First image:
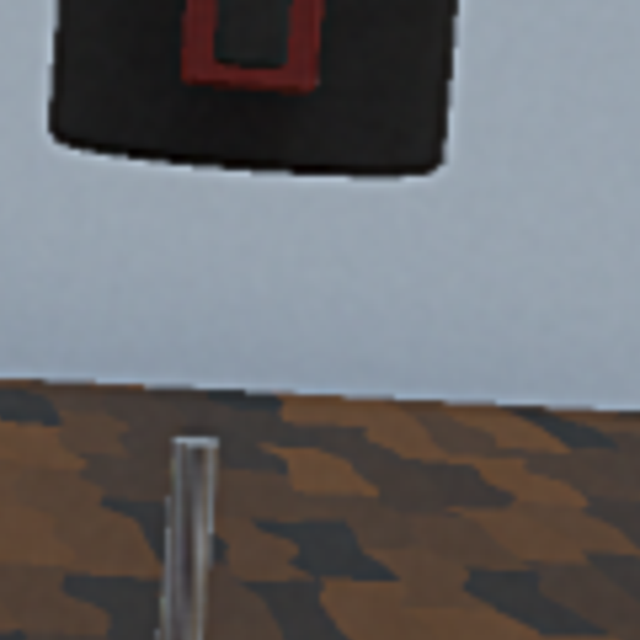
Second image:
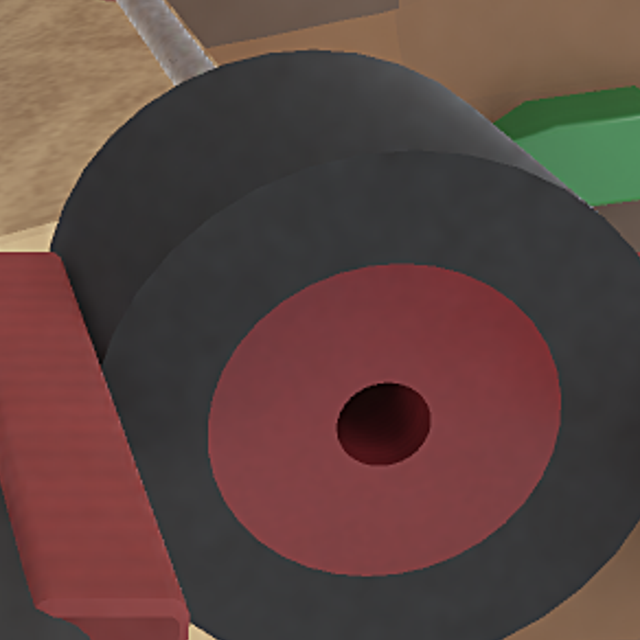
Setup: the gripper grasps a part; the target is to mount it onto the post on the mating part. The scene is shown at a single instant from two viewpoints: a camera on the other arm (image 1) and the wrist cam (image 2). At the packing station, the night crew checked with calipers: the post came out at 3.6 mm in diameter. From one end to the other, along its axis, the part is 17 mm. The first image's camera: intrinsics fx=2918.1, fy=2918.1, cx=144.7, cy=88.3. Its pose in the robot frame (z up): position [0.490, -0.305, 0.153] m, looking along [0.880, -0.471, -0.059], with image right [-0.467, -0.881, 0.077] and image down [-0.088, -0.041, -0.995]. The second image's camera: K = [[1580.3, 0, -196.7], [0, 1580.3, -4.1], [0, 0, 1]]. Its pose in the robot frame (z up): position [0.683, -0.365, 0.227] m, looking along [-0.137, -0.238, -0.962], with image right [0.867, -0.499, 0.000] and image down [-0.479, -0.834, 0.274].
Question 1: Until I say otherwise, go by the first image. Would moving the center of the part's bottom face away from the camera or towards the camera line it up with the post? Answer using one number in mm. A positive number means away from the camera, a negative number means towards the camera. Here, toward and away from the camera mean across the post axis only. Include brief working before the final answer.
The first image: leading end at [244, 155], post at [196, 440]
The second image: leading end at [287, 278], post at [228, 122]
Let g be the gap along the axis, d the offset away from the first image's camera, and s the offset to the right in the first image
s ≈ 2.0 mm
In the first image it looks 22.4 mm out along the axis: 0.98 g + 0.18 d = 22.4
In the second image it looks -2.9 mm across the axis (right is positive): 0.79 d - 0.61 s = -2.9
Solving: g = 23.2 mm, d = -2.1 mm
So: +2.1
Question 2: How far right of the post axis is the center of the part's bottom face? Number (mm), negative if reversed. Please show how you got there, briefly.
Leading end at [244, 155], post at [196, 440]
Gap along the axis ≈ 23.2 mm
Pushed straight on, it lands at [221, 447]
Its miss has a component of 25.4 px right
Scale that way ≈ 12.64 px/mm
Offset = 25.4 / 12.64 = 2.0 mm
So: +2.0
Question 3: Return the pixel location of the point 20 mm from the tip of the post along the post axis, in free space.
[216, 191]
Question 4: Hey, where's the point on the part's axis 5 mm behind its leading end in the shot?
[249, 92]
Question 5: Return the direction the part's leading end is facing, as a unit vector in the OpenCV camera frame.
[-0.08, 1.00, 0.06]
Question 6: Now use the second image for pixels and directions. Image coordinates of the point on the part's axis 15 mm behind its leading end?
[368, 401]
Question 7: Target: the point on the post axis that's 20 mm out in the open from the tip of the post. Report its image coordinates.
[307, 229]
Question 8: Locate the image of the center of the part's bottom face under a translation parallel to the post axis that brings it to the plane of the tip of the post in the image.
[200, 146]
